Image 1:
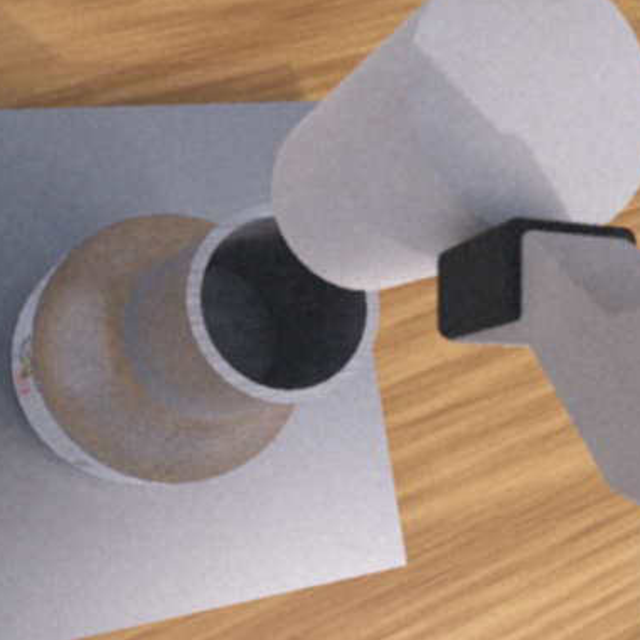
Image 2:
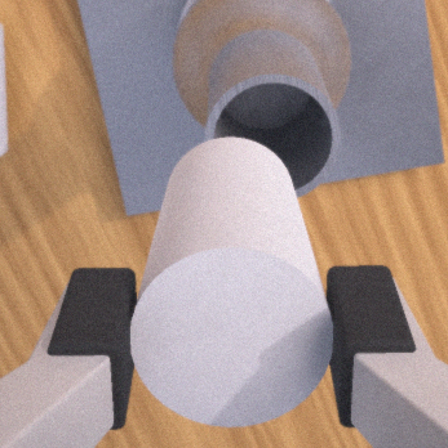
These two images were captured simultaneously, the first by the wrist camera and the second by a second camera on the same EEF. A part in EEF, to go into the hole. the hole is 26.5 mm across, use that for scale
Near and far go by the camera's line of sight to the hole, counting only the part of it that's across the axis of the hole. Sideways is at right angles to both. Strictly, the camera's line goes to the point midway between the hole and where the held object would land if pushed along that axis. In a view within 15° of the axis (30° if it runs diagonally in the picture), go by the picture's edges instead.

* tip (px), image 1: (360, 198)
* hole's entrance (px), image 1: (286, 303)
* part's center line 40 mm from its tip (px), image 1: (509, 115)
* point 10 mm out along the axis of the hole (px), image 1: (308, 294)
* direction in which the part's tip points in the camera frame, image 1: [-0.46, 0.00, 0.89]
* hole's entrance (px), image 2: (273, 139)
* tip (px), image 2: (230, 196)
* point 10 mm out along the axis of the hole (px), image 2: (275, 155)
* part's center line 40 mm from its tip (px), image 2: (231, 315)
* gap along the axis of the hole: 30.6 mm
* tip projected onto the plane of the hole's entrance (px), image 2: (230, 141)
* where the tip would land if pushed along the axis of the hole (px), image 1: (284, 240)
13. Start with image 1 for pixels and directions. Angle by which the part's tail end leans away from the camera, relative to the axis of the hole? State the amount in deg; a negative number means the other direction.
0
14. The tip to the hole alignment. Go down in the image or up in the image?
down
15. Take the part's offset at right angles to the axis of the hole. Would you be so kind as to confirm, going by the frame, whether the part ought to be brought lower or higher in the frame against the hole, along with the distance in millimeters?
Lower, 8.5 mm
